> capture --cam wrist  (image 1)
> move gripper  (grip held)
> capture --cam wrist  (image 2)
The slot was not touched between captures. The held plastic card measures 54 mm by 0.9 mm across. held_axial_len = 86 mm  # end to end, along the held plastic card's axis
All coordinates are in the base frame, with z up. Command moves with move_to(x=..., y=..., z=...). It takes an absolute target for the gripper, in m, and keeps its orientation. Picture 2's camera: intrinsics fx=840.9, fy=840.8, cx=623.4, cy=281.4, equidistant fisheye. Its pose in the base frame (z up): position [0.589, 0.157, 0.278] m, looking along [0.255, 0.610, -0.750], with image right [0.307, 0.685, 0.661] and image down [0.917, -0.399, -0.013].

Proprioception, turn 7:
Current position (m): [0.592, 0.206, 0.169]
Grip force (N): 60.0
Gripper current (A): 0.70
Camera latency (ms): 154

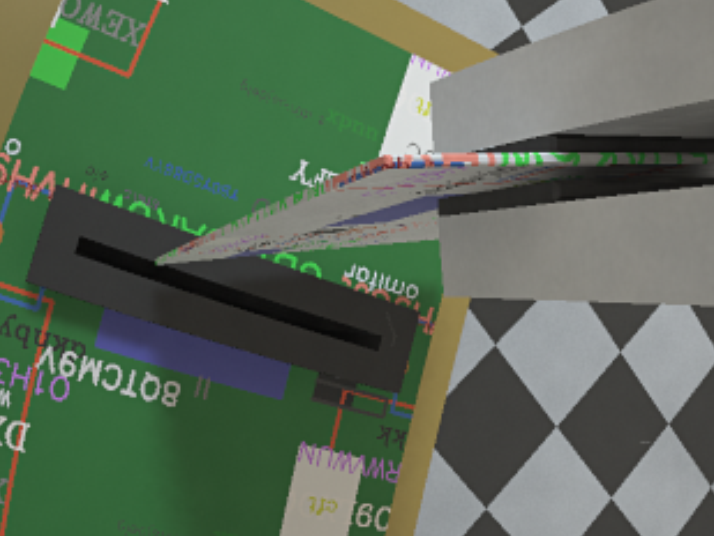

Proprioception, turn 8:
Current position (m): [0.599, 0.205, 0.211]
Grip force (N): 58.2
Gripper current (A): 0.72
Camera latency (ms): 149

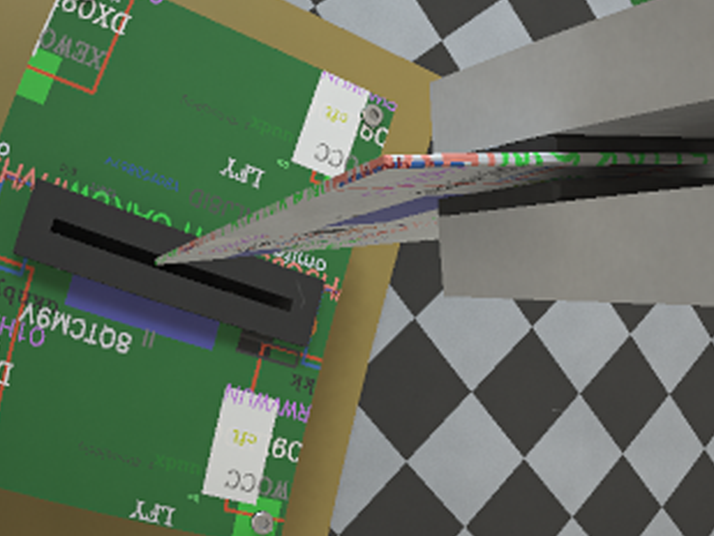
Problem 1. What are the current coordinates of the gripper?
[0.599, 0.205, 0.211]
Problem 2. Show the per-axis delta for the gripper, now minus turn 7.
[0.007, -0.001, 0.042]
